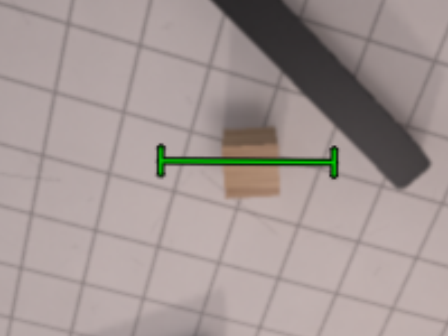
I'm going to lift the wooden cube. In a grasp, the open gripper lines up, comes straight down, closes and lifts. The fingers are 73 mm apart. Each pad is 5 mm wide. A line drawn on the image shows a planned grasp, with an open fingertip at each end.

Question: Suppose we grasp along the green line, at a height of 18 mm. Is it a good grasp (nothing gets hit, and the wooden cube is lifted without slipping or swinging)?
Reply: Yes.
